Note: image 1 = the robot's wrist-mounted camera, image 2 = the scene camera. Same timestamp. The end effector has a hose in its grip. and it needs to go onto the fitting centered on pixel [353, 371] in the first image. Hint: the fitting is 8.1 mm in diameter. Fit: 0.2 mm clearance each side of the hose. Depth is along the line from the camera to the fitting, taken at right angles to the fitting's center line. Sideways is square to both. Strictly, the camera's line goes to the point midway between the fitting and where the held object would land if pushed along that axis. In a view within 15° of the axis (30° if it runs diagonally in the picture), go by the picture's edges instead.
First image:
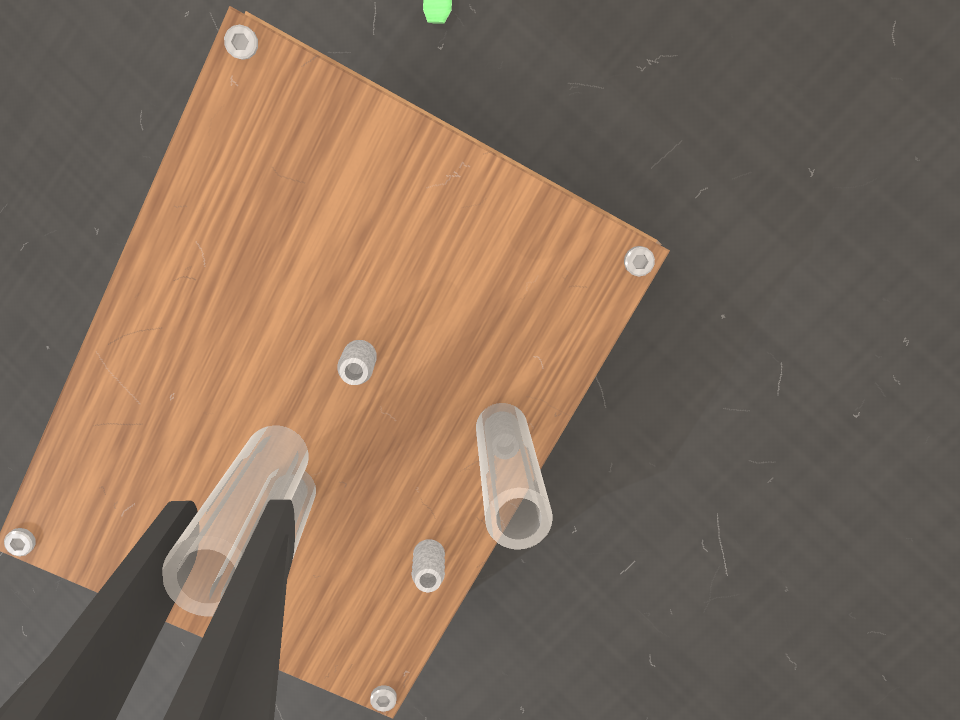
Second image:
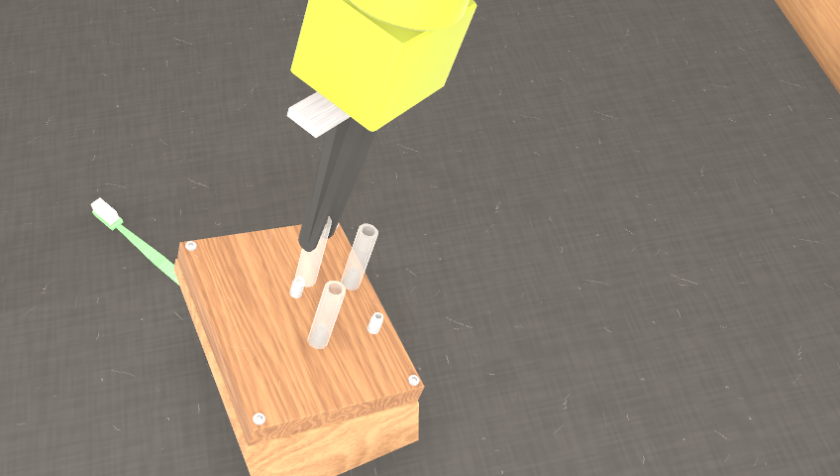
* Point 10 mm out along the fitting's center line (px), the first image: (348, 384)
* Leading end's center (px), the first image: (277, 454)
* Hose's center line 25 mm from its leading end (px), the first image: (248, 504)
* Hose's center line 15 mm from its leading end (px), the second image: (309, 262)
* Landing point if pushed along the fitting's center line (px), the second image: (298, 301)
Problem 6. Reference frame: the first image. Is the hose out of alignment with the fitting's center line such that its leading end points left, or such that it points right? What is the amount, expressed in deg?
0.9 degrees right
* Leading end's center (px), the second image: (305, 279)
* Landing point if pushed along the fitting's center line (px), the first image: (295, 419)
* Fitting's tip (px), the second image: (299, 279)
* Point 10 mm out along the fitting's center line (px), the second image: (302, 269)
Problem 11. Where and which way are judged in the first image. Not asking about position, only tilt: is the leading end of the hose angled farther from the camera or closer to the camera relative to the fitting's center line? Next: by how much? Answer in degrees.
1.5 degrees farther
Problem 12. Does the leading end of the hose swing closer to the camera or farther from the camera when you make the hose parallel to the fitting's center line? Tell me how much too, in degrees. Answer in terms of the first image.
1.5 degrees closer
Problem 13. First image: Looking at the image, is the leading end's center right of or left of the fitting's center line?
Left
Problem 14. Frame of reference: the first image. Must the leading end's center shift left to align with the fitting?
No
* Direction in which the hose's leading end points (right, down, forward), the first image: [-0.04, -0.23, 0.97]
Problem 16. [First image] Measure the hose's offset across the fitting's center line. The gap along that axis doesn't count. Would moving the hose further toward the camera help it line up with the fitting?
Yes
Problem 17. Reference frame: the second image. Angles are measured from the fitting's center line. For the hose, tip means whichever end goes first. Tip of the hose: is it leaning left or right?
Right.
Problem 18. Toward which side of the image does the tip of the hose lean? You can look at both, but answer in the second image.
Right
